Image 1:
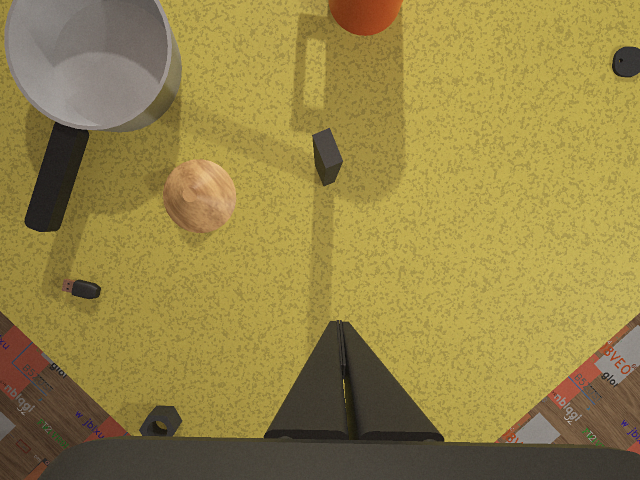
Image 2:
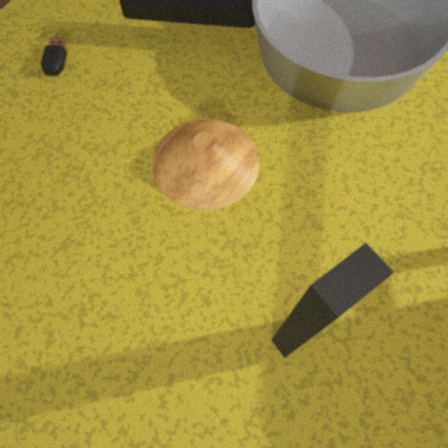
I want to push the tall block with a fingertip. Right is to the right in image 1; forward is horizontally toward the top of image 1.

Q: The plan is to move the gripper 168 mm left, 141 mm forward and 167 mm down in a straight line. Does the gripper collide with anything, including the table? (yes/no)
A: yes
